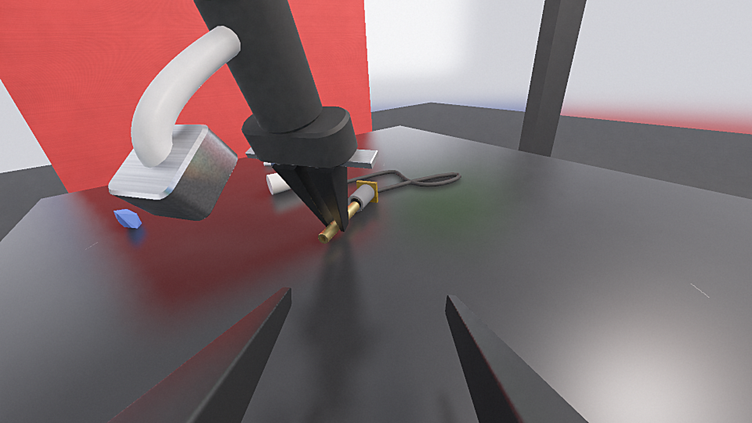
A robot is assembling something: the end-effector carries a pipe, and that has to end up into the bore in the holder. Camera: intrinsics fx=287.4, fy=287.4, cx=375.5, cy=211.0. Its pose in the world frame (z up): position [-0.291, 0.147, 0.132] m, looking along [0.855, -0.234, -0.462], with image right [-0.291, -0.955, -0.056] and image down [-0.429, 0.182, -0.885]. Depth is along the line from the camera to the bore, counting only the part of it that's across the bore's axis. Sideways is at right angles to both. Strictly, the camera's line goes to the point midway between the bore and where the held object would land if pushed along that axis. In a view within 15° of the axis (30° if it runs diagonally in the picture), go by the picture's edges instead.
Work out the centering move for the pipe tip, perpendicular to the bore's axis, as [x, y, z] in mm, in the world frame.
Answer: [0.8, 1.0, 1.0]
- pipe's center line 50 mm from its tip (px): (333, 228)
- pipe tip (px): (355, 206)
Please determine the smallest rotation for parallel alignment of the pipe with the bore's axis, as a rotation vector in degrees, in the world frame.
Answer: [0, 0, 0]
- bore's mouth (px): (355, 204)
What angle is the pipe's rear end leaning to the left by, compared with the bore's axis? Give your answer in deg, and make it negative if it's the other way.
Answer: 0
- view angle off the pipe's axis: 37 degrees
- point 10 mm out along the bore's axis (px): (351, 207)
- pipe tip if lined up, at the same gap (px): (353, 205)
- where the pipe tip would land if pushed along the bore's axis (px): (356, 204)
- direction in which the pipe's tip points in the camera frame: [0.37, -0.45, 0.82]
